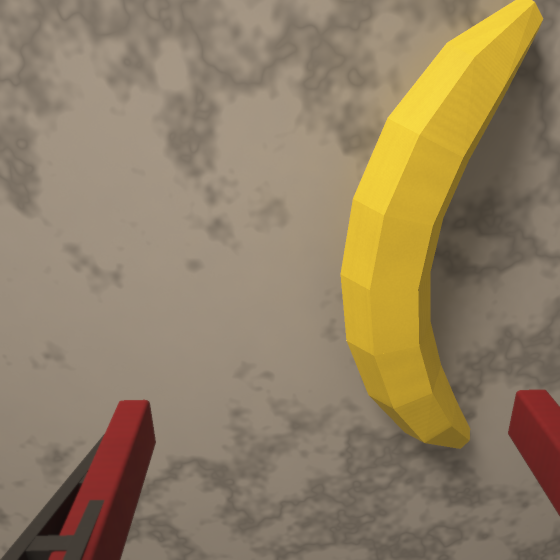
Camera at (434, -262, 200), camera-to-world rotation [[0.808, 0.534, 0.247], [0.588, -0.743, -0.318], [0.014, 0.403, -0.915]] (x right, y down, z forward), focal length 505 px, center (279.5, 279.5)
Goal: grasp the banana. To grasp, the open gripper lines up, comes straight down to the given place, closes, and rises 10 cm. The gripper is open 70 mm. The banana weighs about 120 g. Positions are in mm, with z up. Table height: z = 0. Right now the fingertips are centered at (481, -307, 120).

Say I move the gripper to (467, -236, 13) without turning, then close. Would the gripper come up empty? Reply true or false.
true
